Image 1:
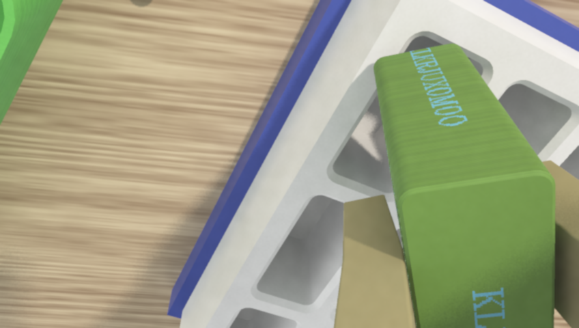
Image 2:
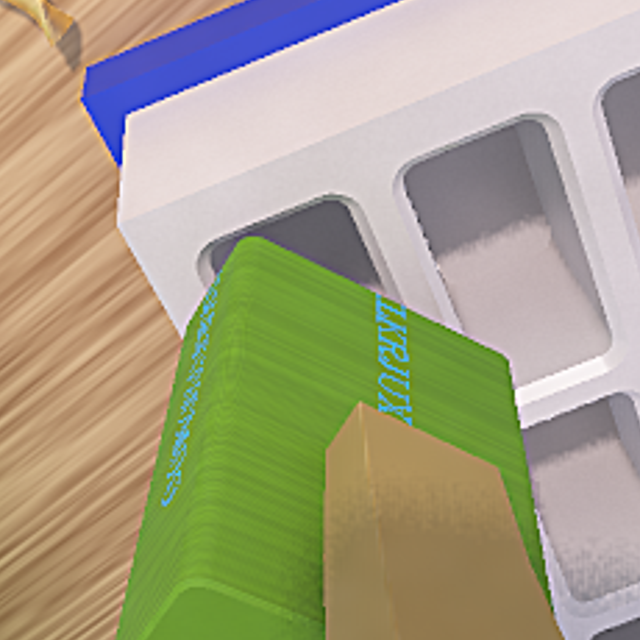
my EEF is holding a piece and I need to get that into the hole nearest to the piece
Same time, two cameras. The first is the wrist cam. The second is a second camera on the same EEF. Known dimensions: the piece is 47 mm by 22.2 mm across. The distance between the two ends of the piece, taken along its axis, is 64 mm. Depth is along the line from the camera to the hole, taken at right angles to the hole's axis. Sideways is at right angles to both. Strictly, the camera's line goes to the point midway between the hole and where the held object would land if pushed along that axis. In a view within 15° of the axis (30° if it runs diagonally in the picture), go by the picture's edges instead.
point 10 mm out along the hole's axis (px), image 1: (413, 144)
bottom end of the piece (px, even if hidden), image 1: (425, 132)

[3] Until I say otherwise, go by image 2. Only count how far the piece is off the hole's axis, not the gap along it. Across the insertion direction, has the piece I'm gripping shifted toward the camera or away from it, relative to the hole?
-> It has shifted toward the camera.

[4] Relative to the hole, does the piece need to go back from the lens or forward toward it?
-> Back from the lens, 3.3 mm.
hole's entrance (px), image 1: (405, 125)

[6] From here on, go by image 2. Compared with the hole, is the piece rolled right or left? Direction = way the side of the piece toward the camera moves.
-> left

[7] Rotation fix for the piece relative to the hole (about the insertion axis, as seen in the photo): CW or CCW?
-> CW
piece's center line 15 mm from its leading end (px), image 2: (347, 410)
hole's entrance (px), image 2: (331, 346)

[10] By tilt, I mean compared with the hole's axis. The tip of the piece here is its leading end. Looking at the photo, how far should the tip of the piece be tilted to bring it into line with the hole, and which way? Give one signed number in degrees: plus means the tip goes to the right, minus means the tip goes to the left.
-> -9°
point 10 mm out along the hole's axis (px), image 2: (339, 384)
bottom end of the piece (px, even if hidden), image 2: (349, 347)
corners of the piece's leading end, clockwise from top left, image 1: (374, 59), (459, 43), (471, 197), (397, 207)
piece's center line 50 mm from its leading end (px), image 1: (464, 247)
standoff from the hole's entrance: 5.8 mm
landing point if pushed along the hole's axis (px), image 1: (420, 122)
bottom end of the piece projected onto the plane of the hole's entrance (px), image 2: (344, 325)
